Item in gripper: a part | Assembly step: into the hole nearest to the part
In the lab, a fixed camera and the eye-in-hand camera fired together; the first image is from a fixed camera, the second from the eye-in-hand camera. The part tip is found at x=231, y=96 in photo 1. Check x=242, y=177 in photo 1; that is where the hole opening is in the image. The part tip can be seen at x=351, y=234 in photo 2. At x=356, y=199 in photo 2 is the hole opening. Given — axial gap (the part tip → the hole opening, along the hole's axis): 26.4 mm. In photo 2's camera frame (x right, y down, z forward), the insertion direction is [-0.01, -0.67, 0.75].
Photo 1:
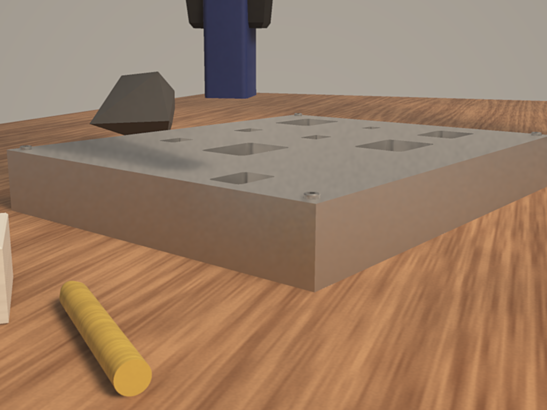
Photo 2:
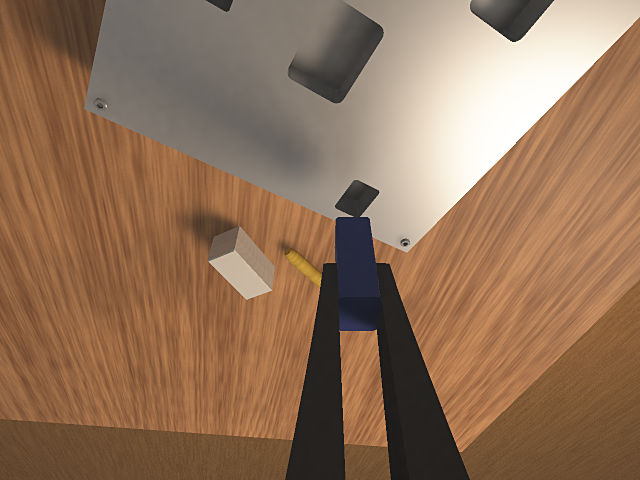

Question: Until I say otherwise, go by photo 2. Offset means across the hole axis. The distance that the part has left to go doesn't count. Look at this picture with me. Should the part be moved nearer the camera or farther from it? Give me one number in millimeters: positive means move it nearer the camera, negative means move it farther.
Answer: -2.6 mm

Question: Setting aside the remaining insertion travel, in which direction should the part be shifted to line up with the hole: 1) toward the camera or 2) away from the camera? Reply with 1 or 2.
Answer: 2

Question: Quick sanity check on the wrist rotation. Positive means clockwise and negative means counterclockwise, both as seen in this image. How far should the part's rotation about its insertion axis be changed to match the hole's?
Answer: 30°

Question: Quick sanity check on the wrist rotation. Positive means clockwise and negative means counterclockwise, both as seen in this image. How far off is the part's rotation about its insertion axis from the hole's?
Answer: -30°

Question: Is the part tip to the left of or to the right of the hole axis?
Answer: Left
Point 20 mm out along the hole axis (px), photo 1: x=241, y=117
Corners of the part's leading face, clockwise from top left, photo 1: x=203, y=98, x=217, y=94, x=257, y=94, x=246, y=98
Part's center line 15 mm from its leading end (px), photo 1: x=230, y=49
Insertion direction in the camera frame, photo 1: [0.00, 0.98, 0.22]
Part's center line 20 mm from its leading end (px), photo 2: x=354, y=269
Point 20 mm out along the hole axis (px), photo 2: x=359, y=227
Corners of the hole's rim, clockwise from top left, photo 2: x=355, y=178, x=381, y=191, x=358, y=218, x=333, y=207
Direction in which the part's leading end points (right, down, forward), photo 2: [-0.01, -0.67, 0.75]
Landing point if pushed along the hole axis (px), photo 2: x=348, y=195
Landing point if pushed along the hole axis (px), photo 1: x=232, y=176

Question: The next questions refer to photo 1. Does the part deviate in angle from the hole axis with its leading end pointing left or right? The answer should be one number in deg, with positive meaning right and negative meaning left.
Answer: 0
